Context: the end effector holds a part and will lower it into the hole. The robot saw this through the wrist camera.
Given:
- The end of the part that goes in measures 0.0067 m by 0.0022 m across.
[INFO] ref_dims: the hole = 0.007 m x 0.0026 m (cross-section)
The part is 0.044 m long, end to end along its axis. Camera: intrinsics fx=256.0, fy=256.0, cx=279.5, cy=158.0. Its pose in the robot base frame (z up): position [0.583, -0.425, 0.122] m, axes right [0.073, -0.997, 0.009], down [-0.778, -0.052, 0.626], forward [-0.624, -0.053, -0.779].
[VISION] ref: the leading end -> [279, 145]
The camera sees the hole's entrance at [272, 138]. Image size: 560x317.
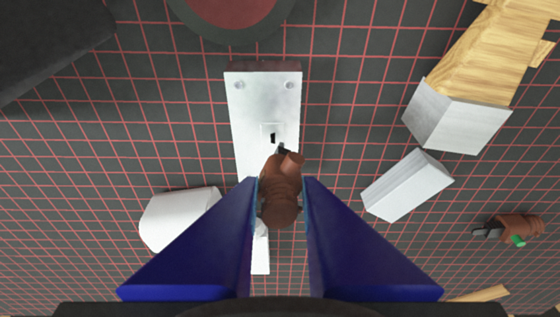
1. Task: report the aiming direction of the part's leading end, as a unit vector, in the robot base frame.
[0.00, -0.01, -1.00]
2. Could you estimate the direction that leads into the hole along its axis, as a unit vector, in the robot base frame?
[0.00, 0.00, -1.00]
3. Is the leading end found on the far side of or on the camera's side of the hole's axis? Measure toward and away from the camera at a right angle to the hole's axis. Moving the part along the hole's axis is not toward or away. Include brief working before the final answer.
Leading end at [279, 145], hole at [272, 138]
Gap along the axis ≈ 2.8 mm
Pushed straight in, it lands at [279, 141]
Its miss has a component of 3.3 px away from the camera
Scale that way ≈ 1.65 px/mm
Offset = 3.3 / 1.65 = 2.0 mm
Answer: far side
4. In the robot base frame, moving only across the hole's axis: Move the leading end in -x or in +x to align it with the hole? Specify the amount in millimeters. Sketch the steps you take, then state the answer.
Move right ≈ -3.3 mm, along [0.06, -1.00, 0.00]
Move away from the camera ≈ -2.0 mm, along [-1.00, -0.06, 0.00]
x: -3.3 × 0.06 + -2.0 × -1.0 = 1.8 mm
Answer: 1.8 mm +x
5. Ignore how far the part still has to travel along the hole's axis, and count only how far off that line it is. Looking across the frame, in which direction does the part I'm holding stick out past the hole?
To the right.
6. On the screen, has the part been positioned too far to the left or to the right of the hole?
It has been positioned too far to the right.
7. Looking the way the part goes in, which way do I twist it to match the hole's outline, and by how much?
Counterclockwise, 24°
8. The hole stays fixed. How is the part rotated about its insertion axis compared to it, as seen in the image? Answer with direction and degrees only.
clockwise 24 degrees
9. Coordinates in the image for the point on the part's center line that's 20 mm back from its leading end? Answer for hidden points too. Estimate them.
[279, 171]
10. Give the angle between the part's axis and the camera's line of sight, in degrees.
36
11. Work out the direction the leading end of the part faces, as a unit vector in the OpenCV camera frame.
[0.00, -0.62, 0.78]
